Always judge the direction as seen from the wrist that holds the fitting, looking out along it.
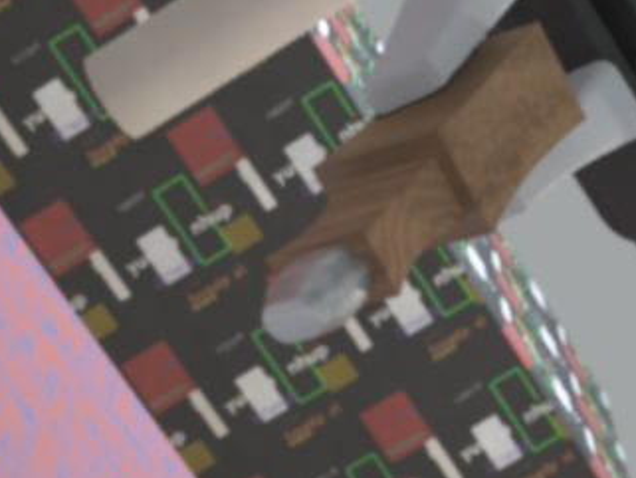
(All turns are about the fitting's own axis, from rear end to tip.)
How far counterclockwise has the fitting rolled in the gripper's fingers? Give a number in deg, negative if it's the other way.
+5
